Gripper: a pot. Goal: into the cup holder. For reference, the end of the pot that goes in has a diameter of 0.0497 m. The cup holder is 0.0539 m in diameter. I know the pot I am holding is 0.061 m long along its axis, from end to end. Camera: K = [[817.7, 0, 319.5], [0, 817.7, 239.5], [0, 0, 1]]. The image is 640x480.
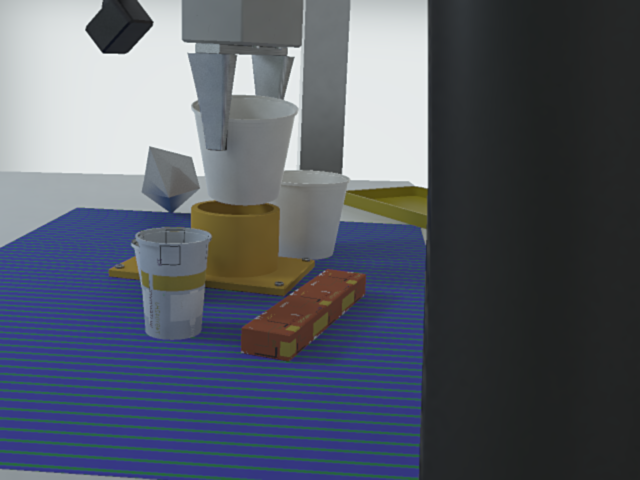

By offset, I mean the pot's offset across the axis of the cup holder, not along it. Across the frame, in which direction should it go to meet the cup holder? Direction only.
left

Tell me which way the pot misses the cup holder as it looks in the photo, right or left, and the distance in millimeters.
Right, 5.1 millimeters

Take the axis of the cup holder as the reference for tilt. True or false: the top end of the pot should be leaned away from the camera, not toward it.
True

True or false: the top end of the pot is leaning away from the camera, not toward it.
False

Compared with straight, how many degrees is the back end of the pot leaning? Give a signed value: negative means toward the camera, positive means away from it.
-10°
